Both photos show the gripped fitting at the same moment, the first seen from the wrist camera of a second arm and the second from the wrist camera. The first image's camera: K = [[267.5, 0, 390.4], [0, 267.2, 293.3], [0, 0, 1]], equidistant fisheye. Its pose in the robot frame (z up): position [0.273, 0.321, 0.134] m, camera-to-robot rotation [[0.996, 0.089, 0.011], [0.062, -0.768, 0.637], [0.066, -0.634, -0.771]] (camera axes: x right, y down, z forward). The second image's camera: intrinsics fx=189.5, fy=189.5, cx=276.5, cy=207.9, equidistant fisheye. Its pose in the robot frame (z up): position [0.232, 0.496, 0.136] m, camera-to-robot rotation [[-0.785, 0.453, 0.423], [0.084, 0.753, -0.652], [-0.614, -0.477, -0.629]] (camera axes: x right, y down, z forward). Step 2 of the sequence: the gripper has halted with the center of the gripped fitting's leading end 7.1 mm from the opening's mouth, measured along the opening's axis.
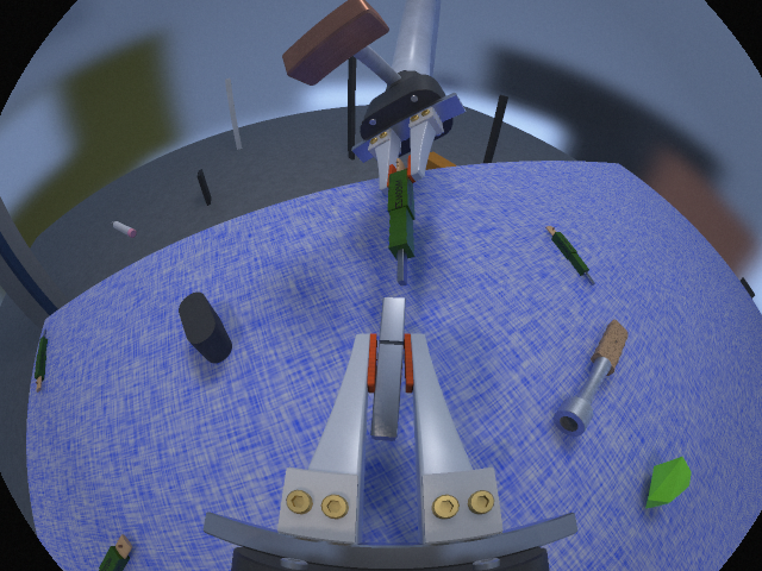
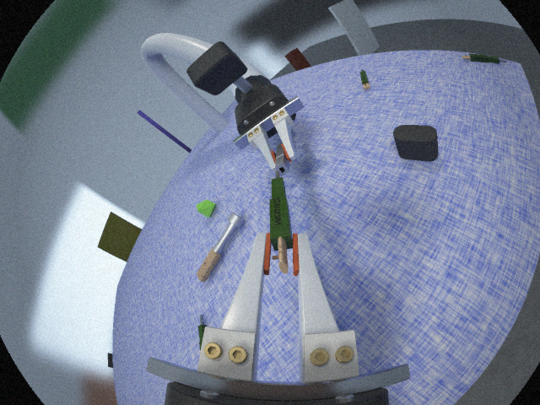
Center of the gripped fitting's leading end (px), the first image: [402, 283]
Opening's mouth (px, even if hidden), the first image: [394, 304]
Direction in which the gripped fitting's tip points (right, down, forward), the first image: [-0.02, 0.86, -0.51]
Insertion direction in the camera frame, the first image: [-0.07, 0.87, -0.48]
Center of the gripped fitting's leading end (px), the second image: [277, 173]
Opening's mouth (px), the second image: [282, 169]
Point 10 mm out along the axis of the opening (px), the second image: [282, 176]
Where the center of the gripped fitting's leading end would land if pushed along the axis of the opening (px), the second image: [277, 168]
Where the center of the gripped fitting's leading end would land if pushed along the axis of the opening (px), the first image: [401, 300]
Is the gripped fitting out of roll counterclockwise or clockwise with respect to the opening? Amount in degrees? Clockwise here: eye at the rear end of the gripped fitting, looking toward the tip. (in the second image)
Unclear from this view: probably between 48° clockwise and 15° clockwise. A closer look or another angle would help.
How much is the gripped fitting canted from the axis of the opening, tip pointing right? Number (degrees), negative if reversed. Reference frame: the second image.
-4
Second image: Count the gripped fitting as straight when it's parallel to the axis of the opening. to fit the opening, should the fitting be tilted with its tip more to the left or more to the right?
right
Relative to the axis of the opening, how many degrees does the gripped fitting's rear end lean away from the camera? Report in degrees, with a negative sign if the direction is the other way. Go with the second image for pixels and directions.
0
